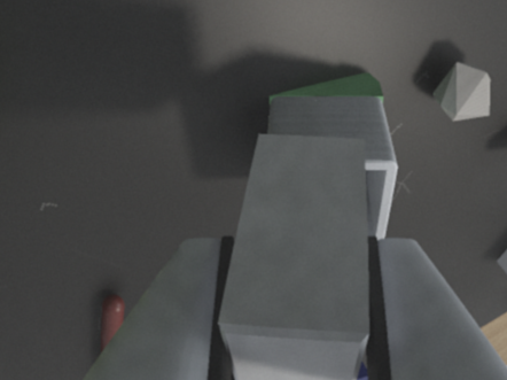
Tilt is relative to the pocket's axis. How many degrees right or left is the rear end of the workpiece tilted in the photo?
4° left.

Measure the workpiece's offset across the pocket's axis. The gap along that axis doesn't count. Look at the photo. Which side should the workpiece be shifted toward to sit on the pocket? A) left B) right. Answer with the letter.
B

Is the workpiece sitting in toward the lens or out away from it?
in

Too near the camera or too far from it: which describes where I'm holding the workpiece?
Too near the camera.

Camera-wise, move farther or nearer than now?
Farther
